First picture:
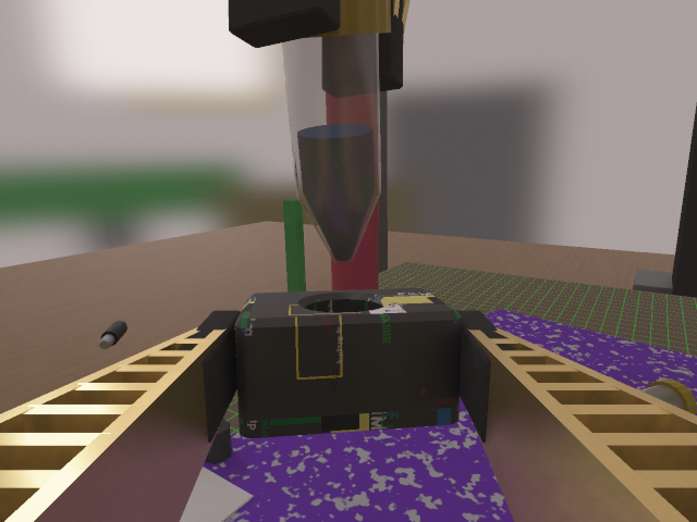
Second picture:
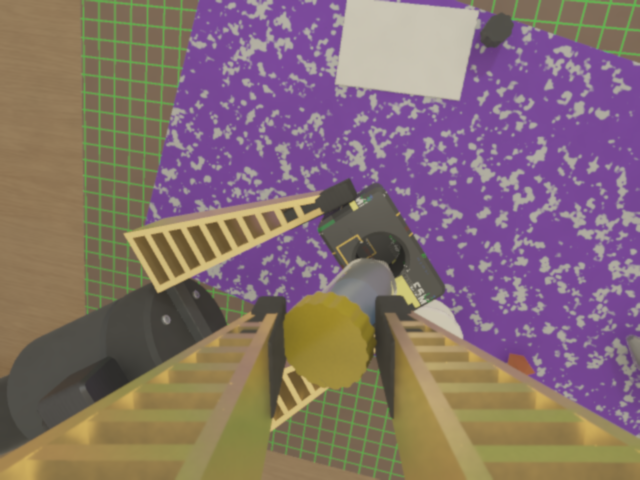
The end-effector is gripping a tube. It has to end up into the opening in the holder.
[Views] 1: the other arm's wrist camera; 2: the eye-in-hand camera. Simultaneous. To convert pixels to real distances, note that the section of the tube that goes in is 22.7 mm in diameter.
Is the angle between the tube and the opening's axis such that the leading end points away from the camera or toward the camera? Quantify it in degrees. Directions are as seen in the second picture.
Toward, 2°

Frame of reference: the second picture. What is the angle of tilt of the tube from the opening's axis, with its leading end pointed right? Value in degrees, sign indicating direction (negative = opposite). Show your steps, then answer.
Leading end at (382, 267)
50 mm back along its center line: (341, 321)
If it were straight, that would be at (391, 310)
The difference has a component of 51.7 px left
At about 3.13 px/mm, that's 51.7 / 3.13 = 16.5 mm
Its tail end leans asin(16.5 / 50) = 19° that way, so its leading end points right
Answer: 19
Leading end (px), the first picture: (343, 259)
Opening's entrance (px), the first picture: (343, 301)
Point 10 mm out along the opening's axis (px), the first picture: (343, 267)
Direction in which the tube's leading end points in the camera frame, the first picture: [0.05, 0.90, 0.44]
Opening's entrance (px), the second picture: (380, 260)
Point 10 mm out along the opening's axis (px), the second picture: (381, 266)
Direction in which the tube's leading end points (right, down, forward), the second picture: [0.40, -0.29, 0.87]
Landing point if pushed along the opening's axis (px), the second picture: (380, 260)
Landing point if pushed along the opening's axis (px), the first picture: (343, 301)

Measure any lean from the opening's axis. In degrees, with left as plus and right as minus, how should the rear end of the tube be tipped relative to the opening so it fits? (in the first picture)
-3°

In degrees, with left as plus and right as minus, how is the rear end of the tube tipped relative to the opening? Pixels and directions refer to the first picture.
+3°
